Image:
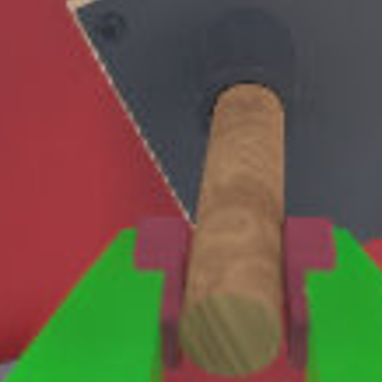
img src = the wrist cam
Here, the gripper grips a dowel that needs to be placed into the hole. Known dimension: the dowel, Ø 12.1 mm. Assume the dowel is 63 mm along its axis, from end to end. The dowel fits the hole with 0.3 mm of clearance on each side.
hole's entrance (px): (247, 113)
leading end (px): (248, 116)
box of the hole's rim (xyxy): [210, 81, 283, 144]
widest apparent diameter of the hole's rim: 72 px
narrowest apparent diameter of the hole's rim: 63 px
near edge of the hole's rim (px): (247, 81)
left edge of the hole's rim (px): (210, 112)
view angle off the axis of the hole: 29°
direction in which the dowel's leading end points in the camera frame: [0.05, -0.32, 0.95]
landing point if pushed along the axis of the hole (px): (248, 114)
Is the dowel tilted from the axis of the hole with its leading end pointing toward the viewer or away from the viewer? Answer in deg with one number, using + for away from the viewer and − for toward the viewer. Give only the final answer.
5
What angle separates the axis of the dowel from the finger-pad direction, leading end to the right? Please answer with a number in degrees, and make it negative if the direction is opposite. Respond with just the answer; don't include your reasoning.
3
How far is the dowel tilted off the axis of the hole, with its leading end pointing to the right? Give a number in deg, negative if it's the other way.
2
